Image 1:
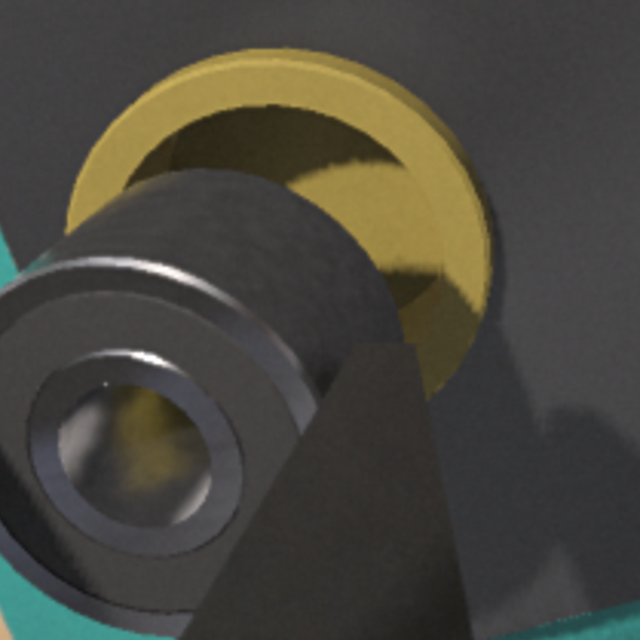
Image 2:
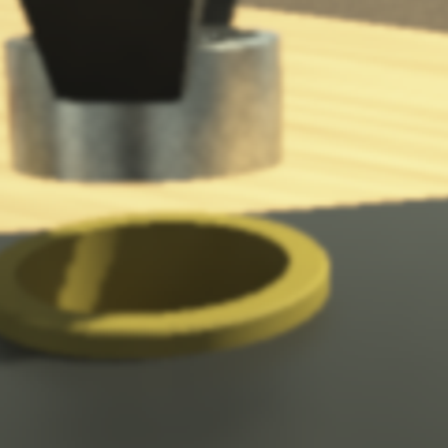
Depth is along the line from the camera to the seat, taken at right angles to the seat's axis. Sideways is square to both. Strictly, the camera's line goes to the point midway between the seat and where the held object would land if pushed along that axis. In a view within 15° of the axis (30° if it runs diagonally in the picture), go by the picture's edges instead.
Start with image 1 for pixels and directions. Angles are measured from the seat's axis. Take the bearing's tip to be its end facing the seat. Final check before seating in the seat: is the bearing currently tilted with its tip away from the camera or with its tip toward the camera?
It is tilted with its tip 4° toward the camera.
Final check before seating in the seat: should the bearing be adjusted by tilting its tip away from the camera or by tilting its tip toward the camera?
It should be adjusted by tilting its tip 4° away from the camera.
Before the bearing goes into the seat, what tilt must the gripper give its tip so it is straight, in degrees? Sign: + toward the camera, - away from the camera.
-4°
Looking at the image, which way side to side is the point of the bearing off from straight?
Right
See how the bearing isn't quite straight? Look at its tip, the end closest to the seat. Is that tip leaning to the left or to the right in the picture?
Right
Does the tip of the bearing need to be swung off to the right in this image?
No.
